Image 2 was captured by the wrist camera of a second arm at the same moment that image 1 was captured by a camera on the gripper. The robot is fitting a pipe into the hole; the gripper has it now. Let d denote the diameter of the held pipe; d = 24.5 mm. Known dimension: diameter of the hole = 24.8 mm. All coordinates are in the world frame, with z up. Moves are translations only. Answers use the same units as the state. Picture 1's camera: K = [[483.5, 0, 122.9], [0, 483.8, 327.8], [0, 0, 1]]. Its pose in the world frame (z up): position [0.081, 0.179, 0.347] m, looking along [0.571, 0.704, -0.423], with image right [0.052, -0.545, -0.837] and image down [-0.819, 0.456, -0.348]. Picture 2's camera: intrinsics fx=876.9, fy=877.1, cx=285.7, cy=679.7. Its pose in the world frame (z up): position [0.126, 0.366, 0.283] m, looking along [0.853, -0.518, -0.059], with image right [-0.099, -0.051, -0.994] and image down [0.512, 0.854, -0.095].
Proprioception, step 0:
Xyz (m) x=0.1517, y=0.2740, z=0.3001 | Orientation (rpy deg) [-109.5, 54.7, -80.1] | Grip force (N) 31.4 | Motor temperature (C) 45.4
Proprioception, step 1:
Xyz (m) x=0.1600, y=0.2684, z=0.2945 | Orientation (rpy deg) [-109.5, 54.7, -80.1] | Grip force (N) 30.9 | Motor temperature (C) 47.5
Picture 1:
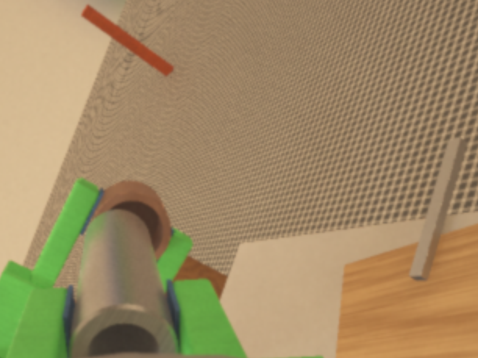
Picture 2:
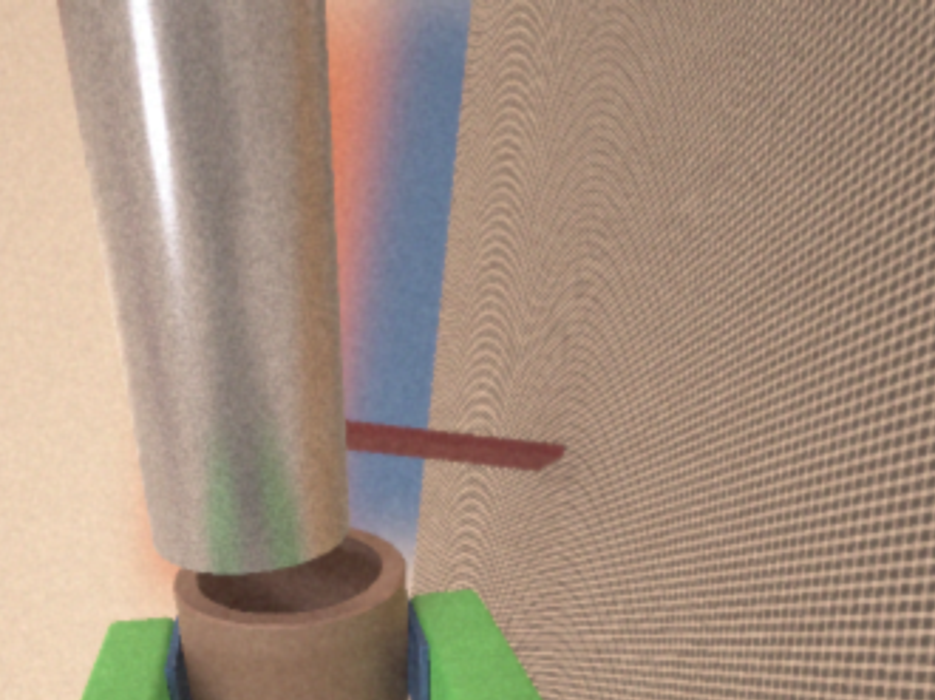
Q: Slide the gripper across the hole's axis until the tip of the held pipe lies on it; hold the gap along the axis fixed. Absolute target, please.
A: x=0.1611, y=0.2644, z=0.2905
